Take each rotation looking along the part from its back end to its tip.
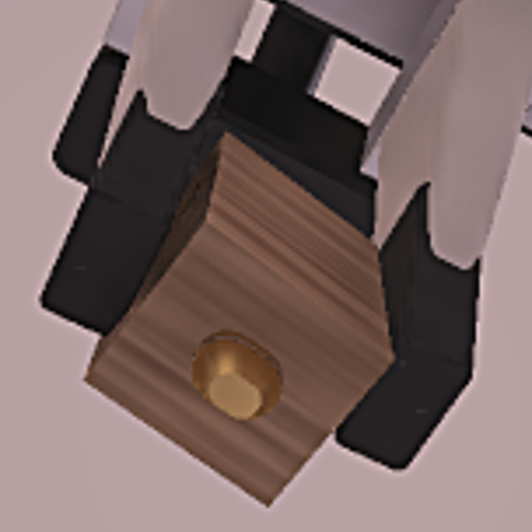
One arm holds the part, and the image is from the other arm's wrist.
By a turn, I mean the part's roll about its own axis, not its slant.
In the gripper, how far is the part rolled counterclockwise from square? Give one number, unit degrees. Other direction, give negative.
+11
